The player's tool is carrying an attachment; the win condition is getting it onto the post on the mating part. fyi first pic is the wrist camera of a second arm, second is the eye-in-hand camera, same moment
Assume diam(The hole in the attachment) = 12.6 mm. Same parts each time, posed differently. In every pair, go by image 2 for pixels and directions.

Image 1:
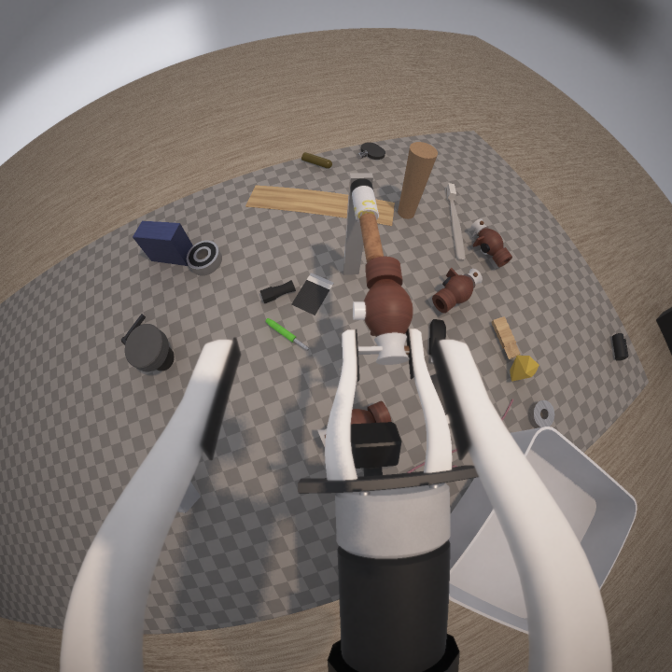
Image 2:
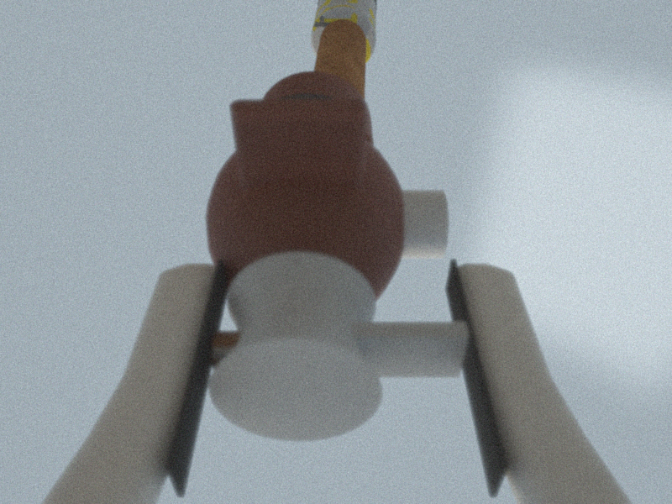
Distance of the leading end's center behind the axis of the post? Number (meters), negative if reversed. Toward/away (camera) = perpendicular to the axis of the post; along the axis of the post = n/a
0.0014

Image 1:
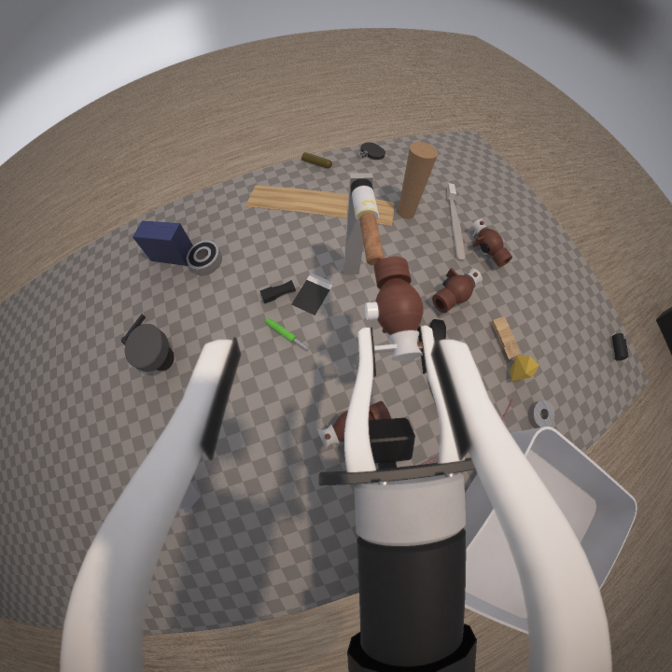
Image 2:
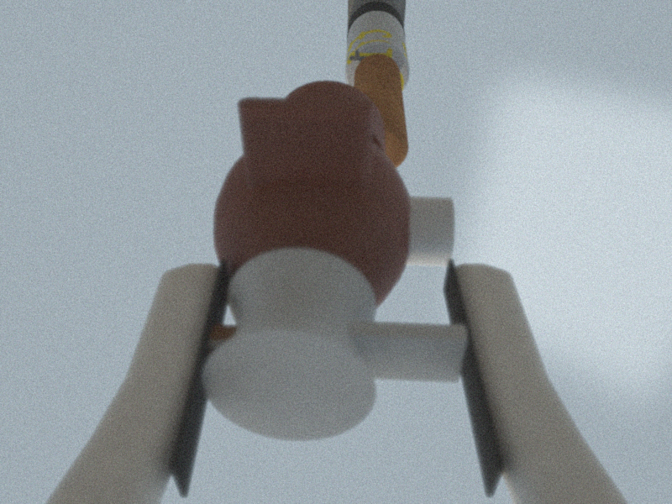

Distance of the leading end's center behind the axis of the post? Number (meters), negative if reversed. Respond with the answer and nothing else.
-0.0037
